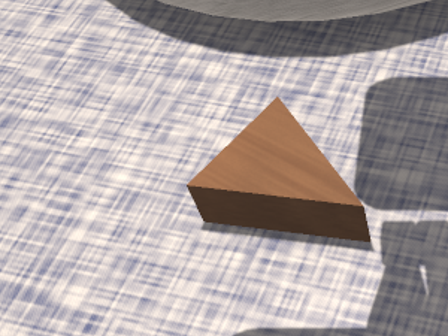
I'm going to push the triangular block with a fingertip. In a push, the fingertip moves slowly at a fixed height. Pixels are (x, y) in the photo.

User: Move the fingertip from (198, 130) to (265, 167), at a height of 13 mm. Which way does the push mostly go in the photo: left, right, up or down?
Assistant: right

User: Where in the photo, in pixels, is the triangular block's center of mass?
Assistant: (281, 179)

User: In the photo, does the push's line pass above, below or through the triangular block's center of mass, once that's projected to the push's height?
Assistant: Through it

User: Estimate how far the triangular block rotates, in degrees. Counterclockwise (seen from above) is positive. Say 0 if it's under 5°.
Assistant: 0
